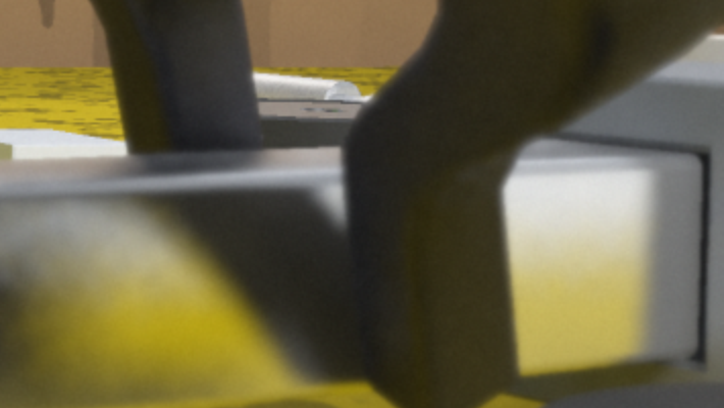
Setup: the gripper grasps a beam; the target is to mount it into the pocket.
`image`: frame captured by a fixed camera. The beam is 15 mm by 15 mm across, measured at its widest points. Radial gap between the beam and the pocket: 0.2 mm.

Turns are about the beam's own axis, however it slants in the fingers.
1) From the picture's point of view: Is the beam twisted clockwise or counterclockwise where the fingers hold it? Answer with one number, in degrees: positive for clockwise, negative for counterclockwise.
-22
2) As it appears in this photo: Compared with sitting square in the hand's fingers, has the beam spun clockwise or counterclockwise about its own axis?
counterclockwise
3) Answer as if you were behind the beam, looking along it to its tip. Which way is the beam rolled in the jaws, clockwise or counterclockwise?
counterclockwise
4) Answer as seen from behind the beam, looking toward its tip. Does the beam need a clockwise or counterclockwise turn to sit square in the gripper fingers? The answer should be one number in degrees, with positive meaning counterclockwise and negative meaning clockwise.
-22
